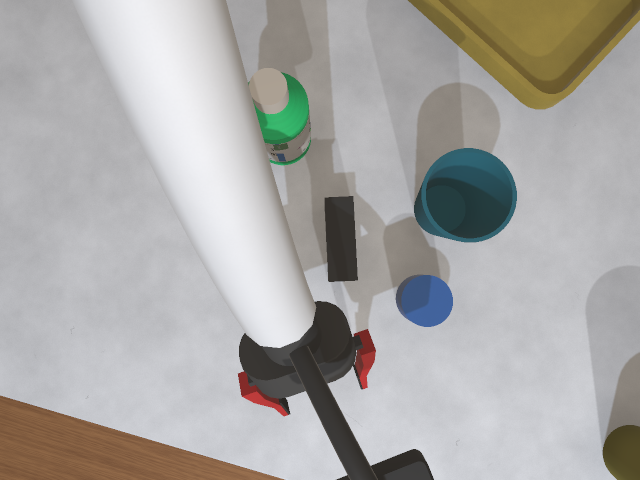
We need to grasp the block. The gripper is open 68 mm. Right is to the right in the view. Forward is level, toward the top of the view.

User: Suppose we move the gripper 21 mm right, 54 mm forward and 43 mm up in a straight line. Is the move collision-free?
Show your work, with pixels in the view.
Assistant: Path of the gripper's tip: (323, 395) to (349, 343)
Height above the table: 27 mm to 70 mm
Nothing is in the way.
Answer: Yes.
